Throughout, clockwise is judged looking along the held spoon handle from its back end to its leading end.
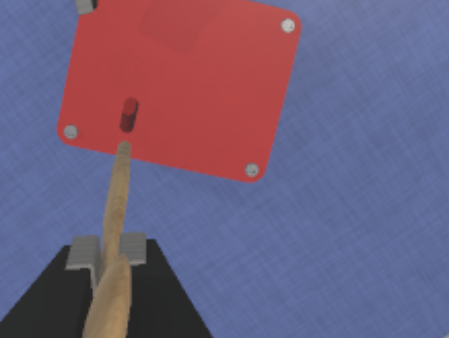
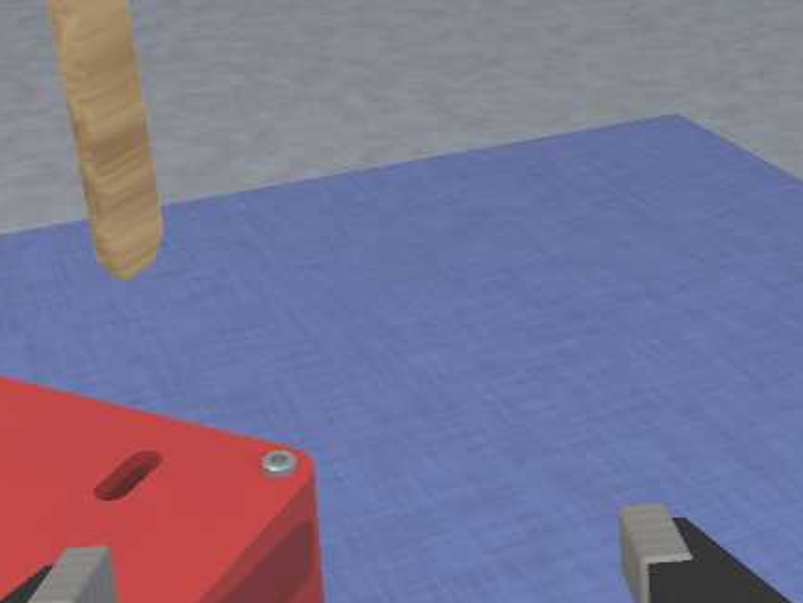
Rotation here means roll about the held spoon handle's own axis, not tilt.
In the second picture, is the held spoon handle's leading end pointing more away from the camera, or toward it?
away

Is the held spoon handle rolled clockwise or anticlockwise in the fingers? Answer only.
clockwise
